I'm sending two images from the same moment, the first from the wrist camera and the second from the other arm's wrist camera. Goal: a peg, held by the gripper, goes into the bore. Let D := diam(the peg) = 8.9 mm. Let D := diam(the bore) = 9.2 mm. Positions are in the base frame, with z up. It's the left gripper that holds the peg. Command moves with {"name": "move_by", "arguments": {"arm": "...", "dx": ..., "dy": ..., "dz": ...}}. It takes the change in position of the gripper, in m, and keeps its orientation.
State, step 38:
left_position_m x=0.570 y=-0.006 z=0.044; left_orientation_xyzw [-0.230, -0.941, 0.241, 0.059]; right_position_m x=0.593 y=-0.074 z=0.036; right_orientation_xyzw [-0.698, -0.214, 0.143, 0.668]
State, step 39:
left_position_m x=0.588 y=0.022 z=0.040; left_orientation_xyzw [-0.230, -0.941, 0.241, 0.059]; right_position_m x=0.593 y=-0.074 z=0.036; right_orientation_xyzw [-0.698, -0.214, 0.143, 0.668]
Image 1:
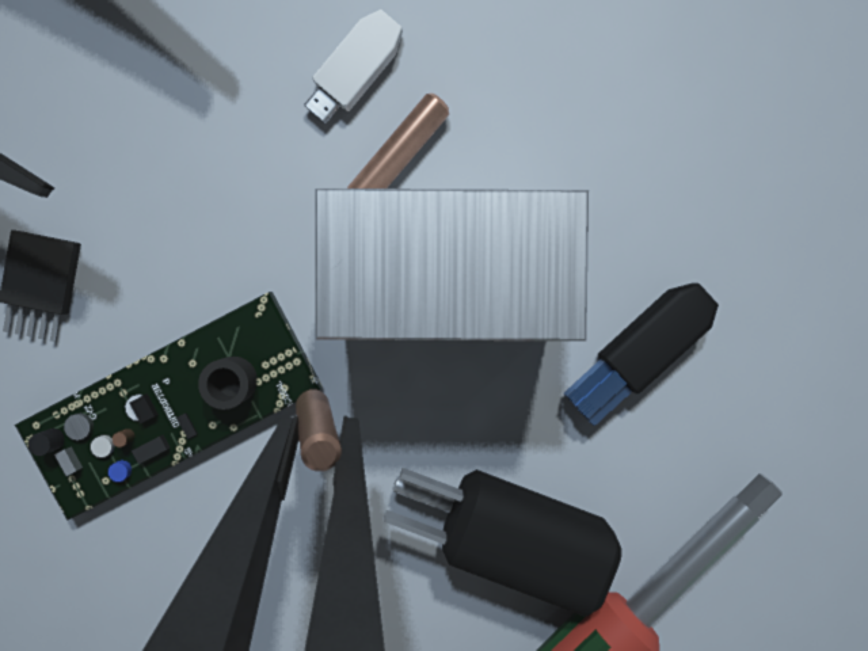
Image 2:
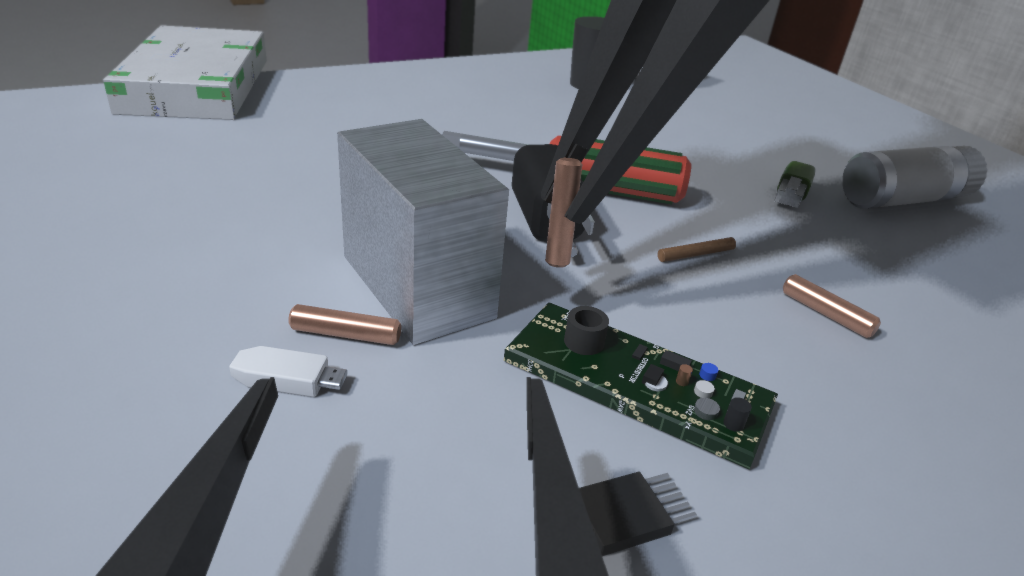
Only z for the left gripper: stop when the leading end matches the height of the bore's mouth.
{"name": "move_by", "arguments": {"arm": "left", "dx": 0.000, "dy": 0.000, "dz": -0.005}}
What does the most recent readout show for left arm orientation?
[-0.230, -0.941, 0.241, 0.059]
